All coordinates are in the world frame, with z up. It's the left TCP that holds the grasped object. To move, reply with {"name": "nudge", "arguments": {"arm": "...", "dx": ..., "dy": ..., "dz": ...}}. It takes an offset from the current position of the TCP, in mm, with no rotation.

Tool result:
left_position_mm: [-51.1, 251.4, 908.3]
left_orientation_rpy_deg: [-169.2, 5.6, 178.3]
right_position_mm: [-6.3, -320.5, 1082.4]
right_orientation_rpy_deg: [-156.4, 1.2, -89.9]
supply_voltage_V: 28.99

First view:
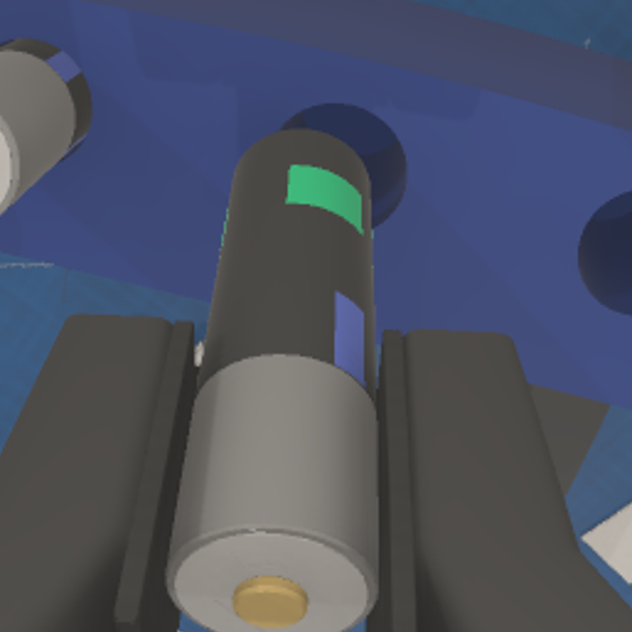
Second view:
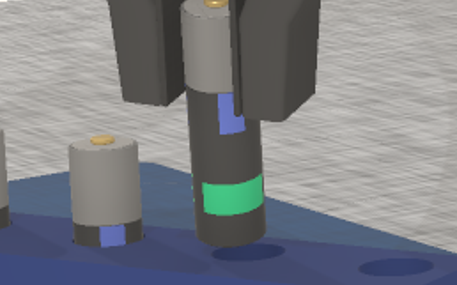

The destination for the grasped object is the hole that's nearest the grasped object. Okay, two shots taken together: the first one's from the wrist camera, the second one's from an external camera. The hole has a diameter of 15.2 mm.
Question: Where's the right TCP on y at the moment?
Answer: -320.5 mm
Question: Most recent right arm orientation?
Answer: [-156.4, 1.2, -89.9]
